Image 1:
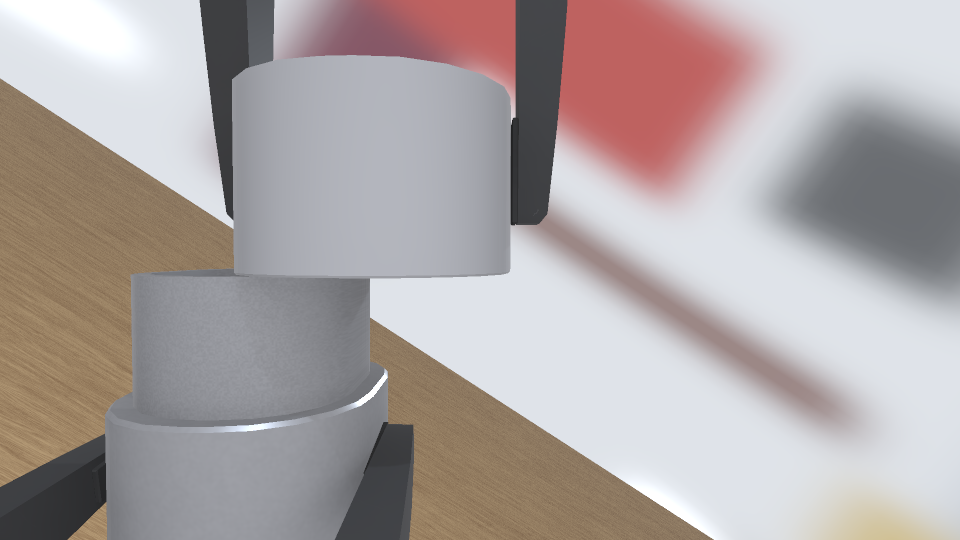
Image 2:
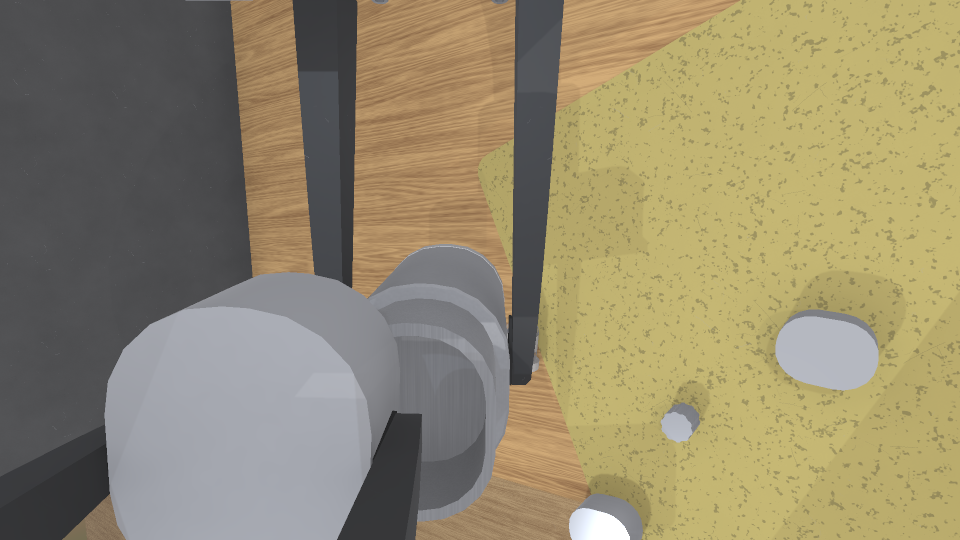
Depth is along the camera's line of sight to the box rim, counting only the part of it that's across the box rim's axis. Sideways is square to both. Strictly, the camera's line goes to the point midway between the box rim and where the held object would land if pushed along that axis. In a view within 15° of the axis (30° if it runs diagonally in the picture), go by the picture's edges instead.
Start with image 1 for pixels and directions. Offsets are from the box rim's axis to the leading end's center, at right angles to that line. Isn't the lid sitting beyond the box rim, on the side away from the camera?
No

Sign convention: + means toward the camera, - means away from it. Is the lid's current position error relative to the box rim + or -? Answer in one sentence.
The error is +.

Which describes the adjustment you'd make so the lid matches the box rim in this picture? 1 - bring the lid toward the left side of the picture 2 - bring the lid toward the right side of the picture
1

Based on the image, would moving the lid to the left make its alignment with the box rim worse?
No

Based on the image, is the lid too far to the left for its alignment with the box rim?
No
